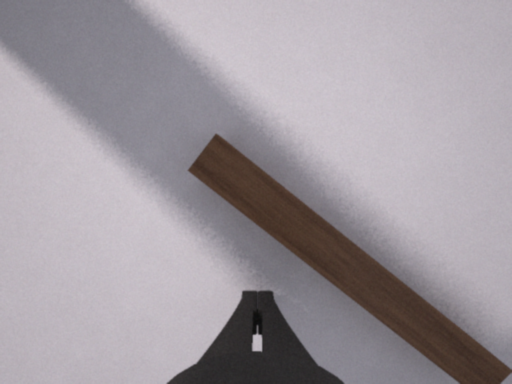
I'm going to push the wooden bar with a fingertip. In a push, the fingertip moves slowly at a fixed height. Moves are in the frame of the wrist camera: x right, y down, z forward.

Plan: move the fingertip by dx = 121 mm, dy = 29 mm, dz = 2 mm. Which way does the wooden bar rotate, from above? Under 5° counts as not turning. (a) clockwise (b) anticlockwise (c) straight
b

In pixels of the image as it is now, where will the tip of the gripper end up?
[461, 348]

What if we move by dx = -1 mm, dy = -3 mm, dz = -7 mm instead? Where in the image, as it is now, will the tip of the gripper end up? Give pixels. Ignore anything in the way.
[255, 301]

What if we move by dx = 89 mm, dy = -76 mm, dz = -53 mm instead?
[489, 162]
